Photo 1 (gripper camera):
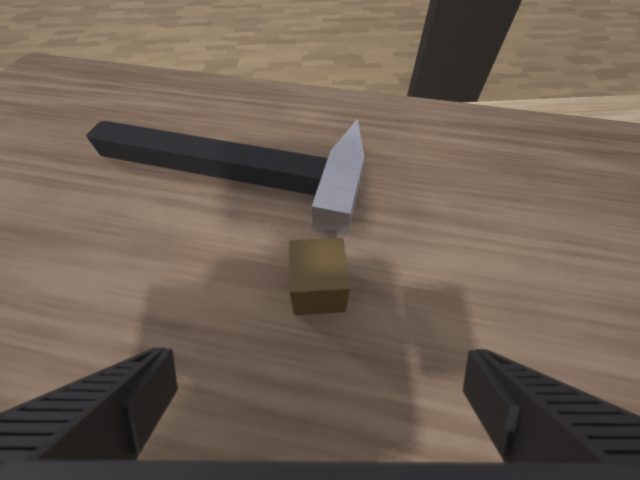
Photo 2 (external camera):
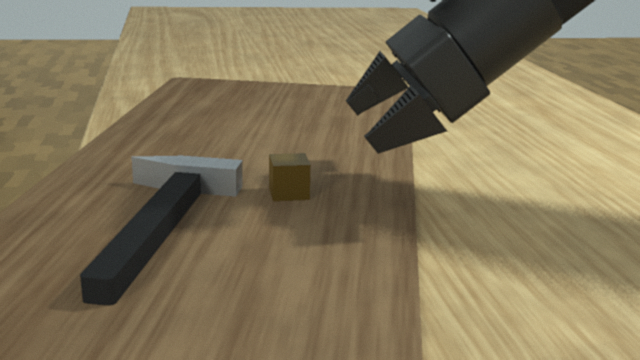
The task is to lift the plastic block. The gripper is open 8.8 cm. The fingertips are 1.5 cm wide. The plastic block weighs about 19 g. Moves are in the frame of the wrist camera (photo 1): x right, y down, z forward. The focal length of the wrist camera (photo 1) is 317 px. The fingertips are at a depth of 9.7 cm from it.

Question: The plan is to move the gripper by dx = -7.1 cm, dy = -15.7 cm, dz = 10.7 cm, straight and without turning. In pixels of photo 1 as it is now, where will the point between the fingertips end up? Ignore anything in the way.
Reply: [208, 56]

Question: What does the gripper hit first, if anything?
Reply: Nothing

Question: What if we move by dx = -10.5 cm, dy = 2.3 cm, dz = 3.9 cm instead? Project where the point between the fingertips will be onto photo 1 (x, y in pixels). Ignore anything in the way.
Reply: [74, 385]

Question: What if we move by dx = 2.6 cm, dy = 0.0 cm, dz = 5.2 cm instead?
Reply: [376, 324]

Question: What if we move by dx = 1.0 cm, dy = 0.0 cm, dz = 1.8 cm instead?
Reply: [347, 348]

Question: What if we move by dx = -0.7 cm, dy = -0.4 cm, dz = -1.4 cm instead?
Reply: [293, 377]

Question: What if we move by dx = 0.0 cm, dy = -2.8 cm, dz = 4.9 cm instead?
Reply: [320, 265]

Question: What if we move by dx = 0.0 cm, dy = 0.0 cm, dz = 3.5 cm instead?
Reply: [320, 335]

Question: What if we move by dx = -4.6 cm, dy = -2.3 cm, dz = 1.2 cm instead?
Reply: [186, 288]
